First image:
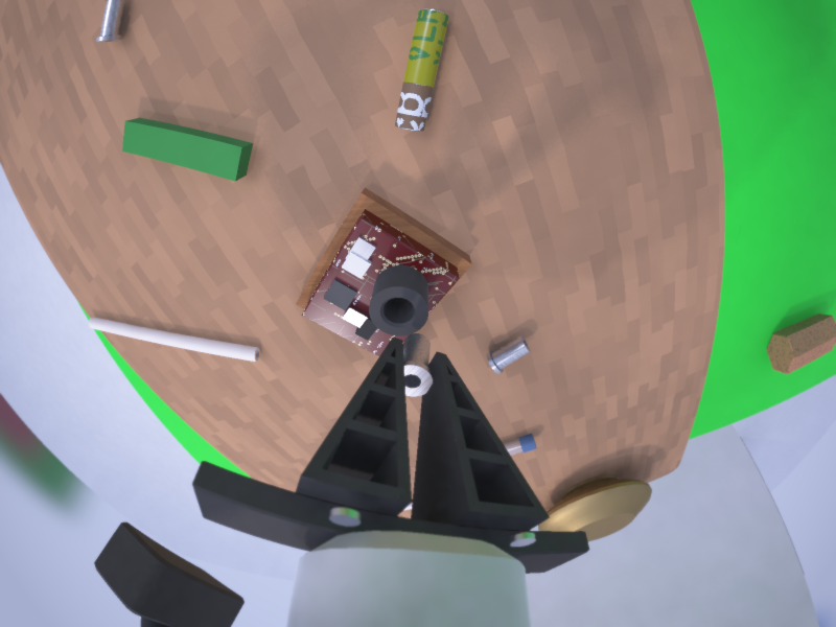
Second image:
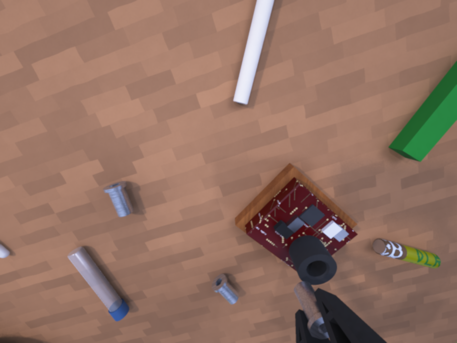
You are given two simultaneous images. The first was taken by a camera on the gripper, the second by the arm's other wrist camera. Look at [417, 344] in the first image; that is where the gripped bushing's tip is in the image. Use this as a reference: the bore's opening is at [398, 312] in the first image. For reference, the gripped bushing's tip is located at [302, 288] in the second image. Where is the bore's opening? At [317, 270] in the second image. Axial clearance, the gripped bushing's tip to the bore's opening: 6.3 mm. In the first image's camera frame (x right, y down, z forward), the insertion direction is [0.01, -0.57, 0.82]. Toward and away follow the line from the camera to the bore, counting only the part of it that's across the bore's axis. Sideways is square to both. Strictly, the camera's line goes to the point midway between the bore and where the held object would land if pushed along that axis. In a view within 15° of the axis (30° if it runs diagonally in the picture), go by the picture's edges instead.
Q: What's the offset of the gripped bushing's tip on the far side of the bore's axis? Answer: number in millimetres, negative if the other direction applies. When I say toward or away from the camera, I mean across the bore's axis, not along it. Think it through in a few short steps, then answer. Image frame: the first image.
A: The first image: tip at [417, 344], bore at [398, 312]
The second image: tip at [302, 288], bore at [317, 270]
Let g be the gap along the axis, d the offset away from the first image's camera, and s the offset to the right in the first image
s ≈ 7.0 mm
In the first image it looks 10.4 mm out along the axis: 0.57 g + 0.82 d - 0.04 s = 10.4
In the second image it looks 4.7 mm out along the axis: 0.76 g - 0.42 d + 0.49 s = 4.7
Solving: g = 6.4 mm, d = 8.6 mm
Answer: 8.6

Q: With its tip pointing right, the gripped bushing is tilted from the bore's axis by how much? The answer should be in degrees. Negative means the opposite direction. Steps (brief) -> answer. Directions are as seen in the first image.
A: Tip at [417, 344]
10 mm back along its center line: [414, 362]
If it were straight, that would be at [416, 364]
The difference has a component of 2.2 px left
At about 3.1 px/mm, that's 2.2 / 3.1 = 0.7 mm
Its back end leans asin(0.7 / 10) = 4° that way, so its tip points right
Answer: 4

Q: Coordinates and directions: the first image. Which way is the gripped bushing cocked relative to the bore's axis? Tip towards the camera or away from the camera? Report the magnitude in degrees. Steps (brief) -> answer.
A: If it were straight, the gripped bushing would be seen about 40° from end-on
It's seen about 36° from end-on
Its back end leans 40 - 36 = 4° towards the camera, so its tip points away from the camera
Answer: away, 4 deg

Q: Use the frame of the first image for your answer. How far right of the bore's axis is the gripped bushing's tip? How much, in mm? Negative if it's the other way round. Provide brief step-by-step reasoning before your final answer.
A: Tip at [417, 344], bore at [398, 312]
Gap along the axis ≈ 6.3 mm
Pushed straight in, it lands at [417, 333]
Its miss has a component of 19.8 px right
Scale that way ≈ 2.84 px/mm
Offset = 19.8 / 2.84 = 7.0 mm
Answer: 7.0

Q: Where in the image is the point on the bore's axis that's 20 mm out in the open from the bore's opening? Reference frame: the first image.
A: [394, 350]

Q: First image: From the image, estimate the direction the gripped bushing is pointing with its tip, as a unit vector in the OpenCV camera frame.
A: [0.08, -0.50, 0.86]

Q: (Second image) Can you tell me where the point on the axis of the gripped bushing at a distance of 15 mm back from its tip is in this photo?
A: [318, 317]

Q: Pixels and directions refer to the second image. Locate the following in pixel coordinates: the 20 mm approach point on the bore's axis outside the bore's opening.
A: [338, 307]

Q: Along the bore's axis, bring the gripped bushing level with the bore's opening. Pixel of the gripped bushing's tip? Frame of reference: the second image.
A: [298, 278]

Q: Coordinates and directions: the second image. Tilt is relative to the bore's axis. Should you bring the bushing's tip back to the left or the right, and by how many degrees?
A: The right, 6°

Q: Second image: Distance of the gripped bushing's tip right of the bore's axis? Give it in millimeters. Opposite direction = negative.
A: -11.1
